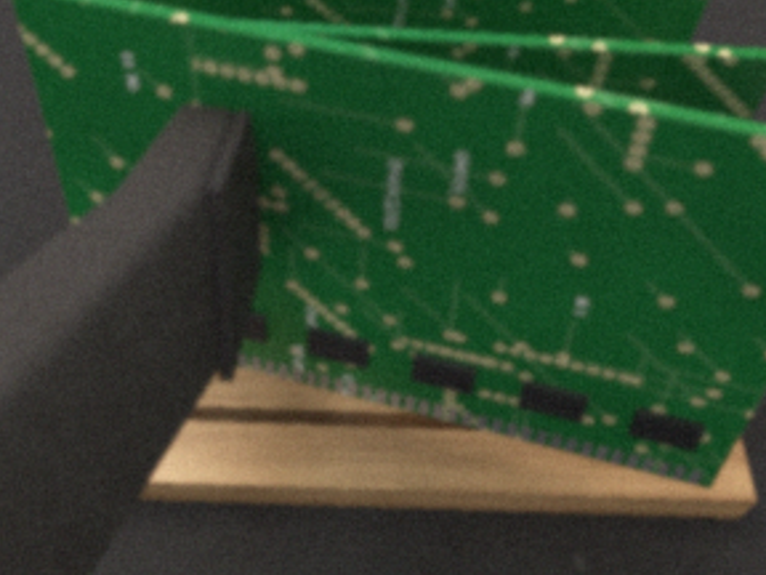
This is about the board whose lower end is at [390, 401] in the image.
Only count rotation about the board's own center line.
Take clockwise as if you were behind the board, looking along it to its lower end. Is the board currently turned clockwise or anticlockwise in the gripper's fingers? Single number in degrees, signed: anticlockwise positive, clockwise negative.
-13
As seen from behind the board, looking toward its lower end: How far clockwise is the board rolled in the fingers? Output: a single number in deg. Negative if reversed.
13
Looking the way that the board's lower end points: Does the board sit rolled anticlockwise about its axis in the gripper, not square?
no
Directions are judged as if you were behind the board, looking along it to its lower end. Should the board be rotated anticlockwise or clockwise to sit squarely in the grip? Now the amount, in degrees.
anticlockwise, 13°
